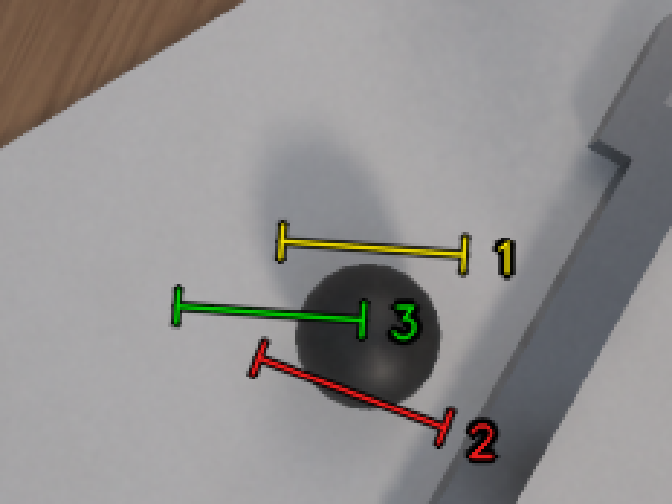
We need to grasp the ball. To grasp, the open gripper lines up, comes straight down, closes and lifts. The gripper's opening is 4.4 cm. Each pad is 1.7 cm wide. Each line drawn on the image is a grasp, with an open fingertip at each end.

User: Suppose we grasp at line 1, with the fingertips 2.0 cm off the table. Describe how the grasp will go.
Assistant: It slips out as the fingers close.
